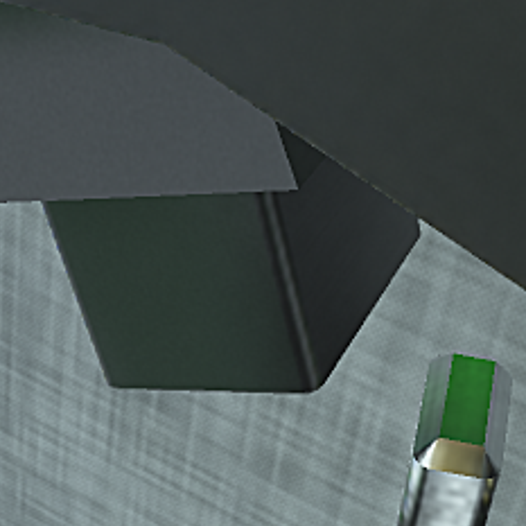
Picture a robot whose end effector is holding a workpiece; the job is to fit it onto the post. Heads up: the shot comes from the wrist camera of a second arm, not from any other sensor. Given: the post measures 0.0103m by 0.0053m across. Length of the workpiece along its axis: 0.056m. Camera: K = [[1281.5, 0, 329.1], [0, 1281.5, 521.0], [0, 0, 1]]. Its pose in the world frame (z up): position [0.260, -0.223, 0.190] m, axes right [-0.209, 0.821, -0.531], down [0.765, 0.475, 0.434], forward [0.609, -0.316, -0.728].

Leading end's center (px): (271, 308)
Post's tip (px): (468, 398)
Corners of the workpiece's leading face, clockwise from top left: (234, 238), (426, 232), (319, 397), (101, 391)
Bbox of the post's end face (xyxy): [438, 352, 496, 447]
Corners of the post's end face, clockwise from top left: (452, 352), (496, 361), (484, 447), (438, 438)
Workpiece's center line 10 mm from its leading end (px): (229, 145)
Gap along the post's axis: 2.9 mm
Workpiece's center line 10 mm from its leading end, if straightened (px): (284, 159)
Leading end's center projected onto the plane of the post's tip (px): (268, 346)

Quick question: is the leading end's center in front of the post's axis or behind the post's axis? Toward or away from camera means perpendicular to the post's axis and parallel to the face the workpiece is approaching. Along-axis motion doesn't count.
Behind

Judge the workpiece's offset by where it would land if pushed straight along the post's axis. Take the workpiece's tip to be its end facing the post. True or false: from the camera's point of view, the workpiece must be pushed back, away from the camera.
False

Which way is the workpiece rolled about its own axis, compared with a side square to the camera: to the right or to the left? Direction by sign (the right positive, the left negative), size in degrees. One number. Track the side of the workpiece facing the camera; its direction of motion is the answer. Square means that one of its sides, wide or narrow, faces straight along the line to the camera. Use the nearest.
-30

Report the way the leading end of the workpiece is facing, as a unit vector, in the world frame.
[0.91, 0.35, -0.20]

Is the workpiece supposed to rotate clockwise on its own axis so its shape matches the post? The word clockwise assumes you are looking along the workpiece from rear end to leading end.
No

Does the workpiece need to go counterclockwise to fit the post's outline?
Yes

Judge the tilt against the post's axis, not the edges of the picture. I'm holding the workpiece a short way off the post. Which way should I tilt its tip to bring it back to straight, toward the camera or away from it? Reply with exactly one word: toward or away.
away

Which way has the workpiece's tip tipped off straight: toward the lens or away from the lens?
Toward the lens, by 9°.

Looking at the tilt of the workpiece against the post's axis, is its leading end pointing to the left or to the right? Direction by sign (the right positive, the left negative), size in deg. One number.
19

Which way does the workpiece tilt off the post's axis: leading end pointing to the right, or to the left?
Right

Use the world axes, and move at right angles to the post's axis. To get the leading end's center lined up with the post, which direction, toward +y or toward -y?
+y

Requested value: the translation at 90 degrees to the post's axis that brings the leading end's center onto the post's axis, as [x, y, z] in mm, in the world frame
[-0.8, 11.7, -4.0]
